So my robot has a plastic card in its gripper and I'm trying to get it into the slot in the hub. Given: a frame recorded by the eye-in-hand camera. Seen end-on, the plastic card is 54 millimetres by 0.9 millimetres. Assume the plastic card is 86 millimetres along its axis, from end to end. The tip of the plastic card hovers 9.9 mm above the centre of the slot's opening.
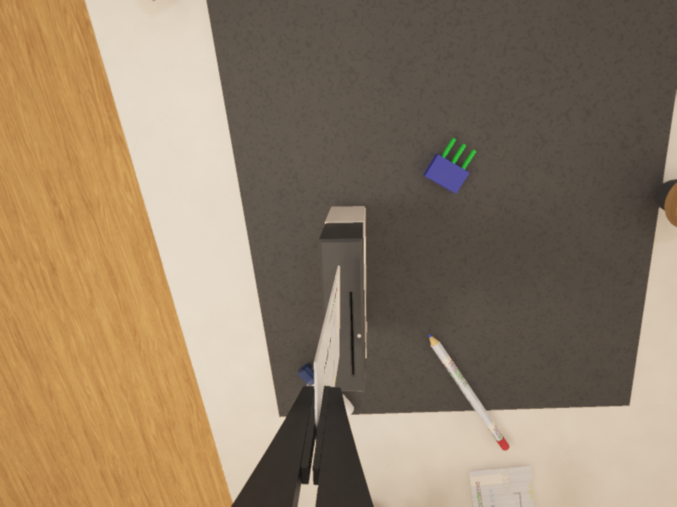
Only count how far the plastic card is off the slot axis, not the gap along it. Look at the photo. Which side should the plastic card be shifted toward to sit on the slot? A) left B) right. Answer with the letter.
B
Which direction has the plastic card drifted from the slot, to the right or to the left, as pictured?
It has drifted to the left.
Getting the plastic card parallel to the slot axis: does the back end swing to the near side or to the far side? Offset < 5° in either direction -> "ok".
ok
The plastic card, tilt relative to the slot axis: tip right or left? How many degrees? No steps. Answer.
Right, 1°
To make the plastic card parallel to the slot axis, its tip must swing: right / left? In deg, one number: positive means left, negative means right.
1
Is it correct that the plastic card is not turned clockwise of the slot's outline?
No
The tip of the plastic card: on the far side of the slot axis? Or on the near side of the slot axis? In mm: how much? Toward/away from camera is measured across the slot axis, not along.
Near side, 19.3 mm
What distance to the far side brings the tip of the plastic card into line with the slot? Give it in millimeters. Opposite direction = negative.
19.3
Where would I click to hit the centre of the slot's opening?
(352,335)
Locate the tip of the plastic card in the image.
(338,311)
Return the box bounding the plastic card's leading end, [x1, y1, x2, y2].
[337, 267, 339, 352]
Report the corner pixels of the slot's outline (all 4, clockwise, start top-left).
(349,294), (352,294), (354,374), (352,374)
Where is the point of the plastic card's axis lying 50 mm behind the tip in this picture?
(328,366)
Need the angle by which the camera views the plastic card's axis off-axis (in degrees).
28°
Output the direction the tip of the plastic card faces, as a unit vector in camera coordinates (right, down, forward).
[0.09, -0.33, 0.94]
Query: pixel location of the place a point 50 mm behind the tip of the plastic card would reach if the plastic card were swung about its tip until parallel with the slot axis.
(330,364)
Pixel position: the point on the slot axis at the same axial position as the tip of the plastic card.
(351,344)
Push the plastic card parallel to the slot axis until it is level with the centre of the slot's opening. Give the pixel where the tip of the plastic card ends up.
(340,303)
